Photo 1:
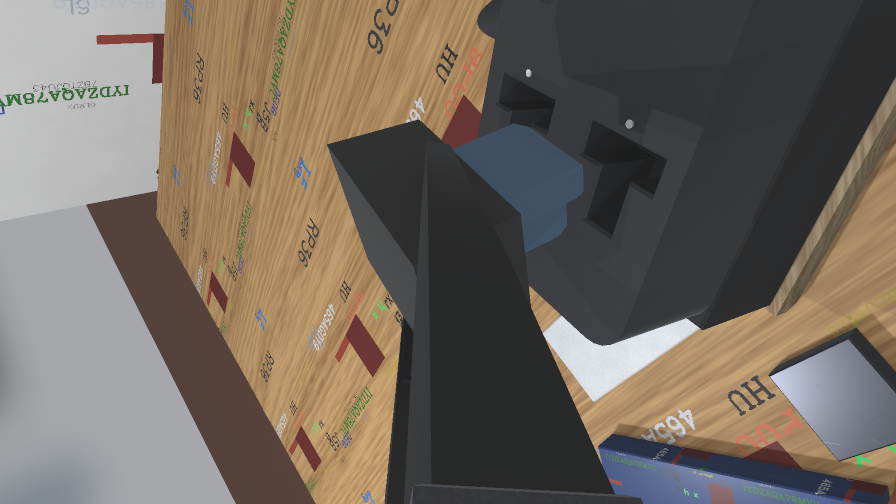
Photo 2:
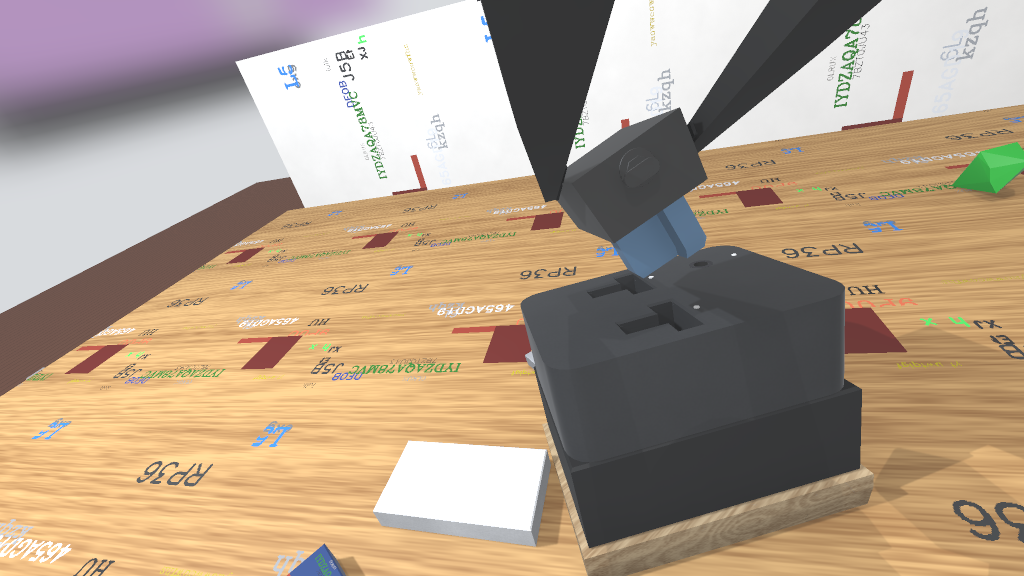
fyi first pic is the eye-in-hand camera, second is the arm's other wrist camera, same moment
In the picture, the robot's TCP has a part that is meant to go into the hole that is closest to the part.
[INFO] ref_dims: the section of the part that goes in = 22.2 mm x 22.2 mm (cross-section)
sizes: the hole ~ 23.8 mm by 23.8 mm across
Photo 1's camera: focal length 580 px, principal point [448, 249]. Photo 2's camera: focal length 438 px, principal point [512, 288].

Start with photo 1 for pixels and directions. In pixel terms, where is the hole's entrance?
[610, 184]
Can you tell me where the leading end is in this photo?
[556, 183]
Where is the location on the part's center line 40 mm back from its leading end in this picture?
[389, 260]
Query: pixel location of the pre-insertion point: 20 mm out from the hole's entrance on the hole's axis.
[548, 194]
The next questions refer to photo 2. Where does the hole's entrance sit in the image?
[654, 319]
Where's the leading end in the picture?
[664, 259]
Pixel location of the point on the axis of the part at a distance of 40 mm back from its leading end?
[601, 154]
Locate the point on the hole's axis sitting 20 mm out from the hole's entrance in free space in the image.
[647, 265]
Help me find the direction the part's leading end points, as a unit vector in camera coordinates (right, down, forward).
[0.57, 0.79, 0.24]
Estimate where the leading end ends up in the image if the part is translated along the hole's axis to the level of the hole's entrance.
[672, 319]
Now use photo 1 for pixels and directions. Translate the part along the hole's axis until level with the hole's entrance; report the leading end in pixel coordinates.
[626, 173]
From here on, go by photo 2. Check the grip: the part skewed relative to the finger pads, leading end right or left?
Right
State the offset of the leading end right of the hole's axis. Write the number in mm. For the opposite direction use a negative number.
5.7
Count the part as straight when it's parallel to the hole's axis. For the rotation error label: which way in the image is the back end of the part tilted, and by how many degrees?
Left, 20.8°
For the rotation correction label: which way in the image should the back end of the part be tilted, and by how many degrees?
Right, 20.8°
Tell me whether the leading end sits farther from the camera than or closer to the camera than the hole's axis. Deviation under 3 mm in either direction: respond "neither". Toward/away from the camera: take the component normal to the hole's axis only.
neither
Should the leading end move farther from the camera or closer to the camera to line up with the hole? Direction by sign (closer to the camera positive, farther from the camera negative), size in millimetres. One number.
-1.5
